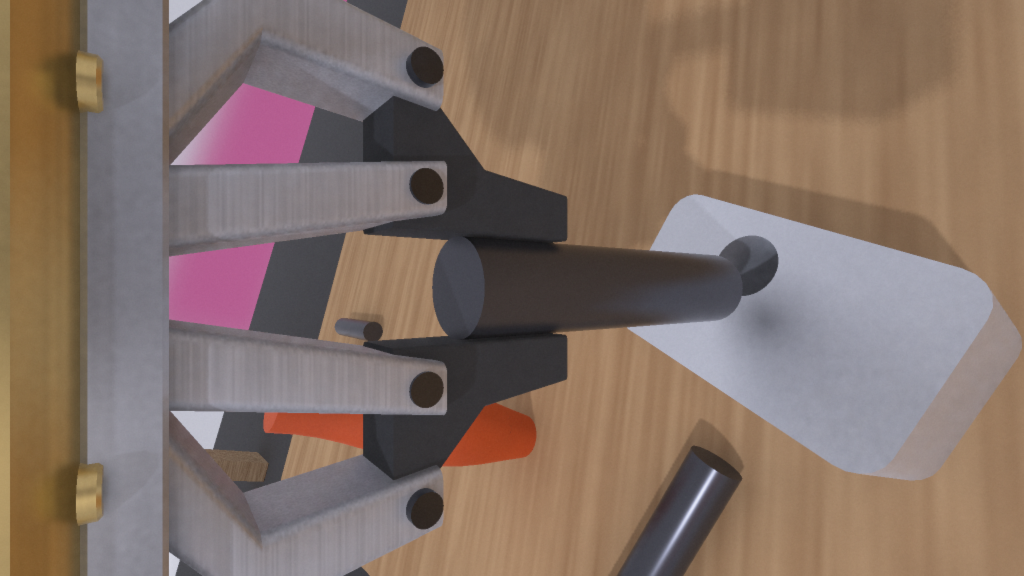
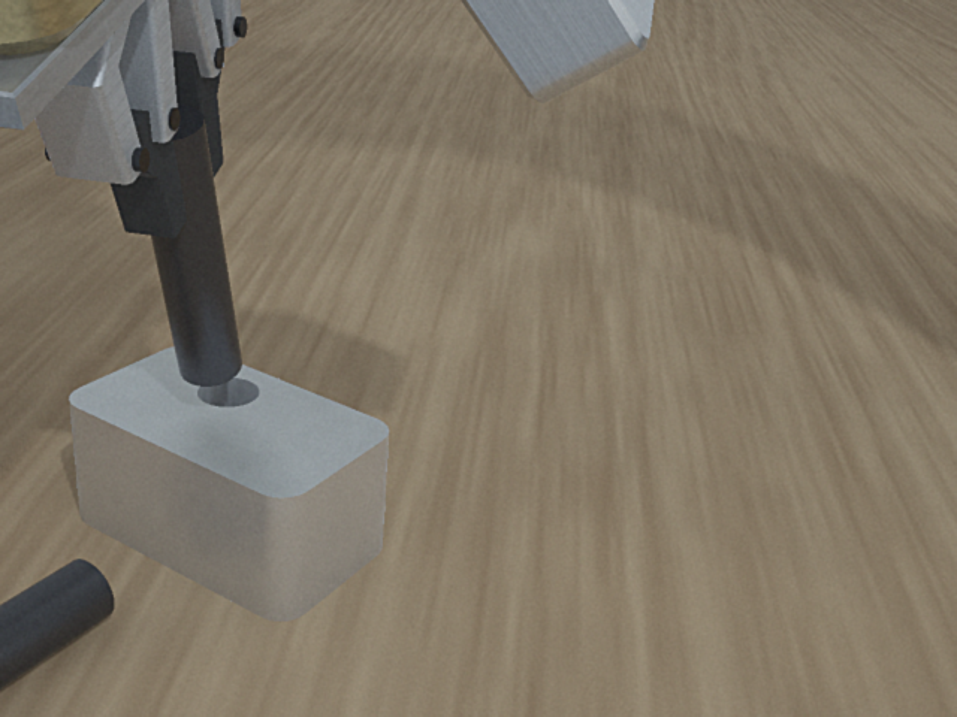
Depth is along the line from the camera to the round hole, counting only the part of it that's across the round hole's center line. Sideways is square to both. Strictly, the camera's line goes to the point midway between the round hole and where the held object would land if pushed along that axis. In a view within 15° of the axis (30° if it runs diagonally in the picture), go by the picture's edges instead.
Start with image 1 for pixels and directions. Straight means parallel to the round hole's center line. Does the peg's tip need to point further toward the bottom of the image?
Yes
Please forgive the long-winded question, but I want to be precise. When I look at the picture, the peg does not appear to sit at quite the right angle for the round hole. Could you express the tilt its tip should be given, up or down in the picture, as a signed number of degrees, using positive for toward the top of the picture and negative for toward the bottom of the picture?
-14.1°
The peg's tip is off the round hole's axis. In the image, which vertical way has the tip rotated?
Up
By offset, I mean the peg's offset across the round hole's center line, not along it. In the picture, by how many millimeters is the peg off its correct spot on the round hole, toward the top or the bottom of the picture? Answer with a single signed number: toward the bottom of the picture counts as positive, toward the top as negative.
+8.6 mm
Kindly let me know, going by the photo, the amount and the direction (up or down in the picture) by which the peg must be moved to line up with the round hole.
Up, 8.6 mm
